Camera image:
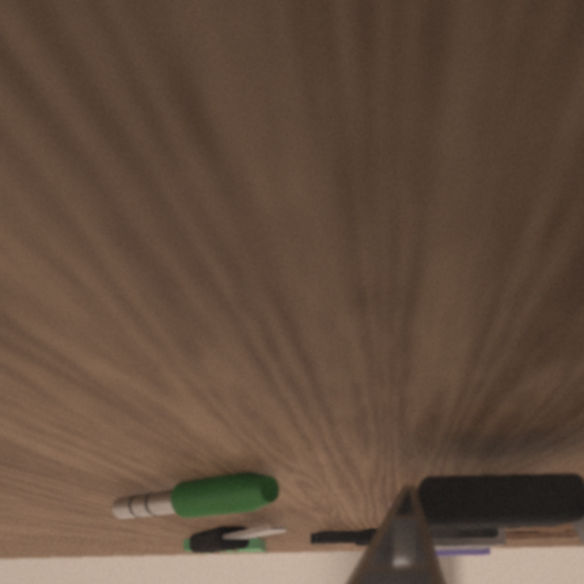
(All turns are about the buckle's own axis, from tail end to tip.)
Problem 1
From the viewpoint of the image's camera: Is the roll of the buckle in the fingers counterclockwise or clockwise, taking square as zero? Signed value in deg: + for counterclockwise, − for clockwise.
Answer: 0

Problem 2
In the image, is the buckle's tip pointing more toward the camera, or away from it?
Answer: Away
